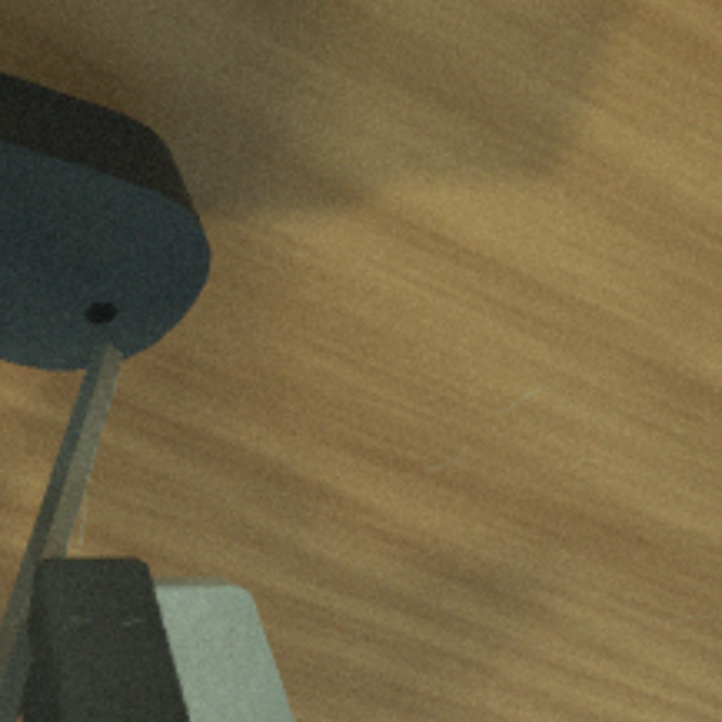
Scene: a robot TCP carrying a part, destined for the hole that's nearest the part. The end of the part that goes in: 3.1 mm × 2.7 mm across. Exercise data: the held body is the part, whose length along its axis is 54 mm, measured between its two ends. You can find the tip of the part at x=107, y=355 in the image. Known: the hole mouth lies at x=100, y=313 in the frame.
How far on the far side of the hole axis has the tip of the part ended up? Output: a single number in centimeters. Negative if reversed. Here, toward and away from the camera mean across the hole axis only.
-0.07

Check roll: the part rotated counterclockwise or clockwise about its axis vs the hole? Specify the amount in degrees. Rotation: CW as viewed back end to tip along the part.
Unclear from this view: probably between 3 degrees clockwise and 34 degrees counterclockwise. A closer look or another angle would help.

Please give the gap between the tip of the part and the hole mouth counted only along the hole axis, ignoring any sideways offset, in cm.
0.54 cm

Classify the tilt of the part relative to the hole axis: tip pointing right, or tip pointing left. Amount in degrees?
Right, 21 degrees

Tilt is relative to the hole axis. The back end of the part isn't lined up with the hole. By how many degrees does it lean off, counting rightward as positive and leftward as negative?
-21°

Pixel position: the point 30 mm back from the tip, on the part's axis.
x=26, y=613

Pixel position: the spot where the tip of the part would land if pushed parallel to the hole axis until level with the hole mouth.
x=94, y=310

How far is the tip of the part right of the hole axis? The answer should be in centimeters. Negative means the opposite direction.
-0.05

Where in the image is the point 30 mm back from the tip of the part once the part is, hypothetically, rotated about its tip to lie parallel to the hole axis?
x=208, y=708

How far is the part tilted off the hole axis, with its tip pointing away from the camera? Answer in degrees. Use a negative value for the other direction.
20

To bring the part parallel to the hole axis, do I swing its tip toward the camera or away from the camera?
Toward
